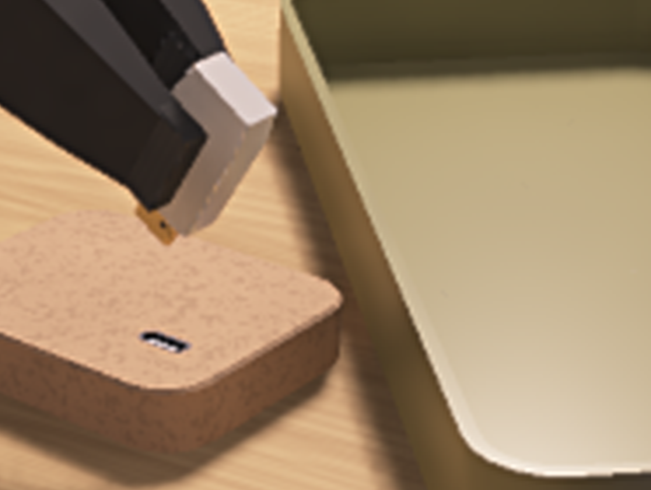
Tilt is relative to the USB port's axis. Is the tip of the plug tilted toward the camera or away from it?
away
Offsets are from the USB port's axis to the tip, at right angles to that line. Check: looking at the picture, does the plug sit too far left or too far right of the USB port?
Too far left
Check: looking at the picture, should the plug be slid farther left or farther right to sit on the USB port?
Farther right
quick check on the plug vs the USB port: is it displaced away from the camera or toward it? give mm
away from the camera, 2.6 mm
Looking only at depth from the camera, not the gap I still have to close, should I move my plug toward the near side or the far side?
Toward the near side.
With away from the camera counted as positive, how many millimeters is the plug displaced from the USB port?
2.6 mm
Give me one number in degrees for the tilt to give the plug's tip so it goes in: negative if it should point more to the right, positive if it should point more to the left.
-24°
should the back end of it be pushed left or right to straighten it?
left
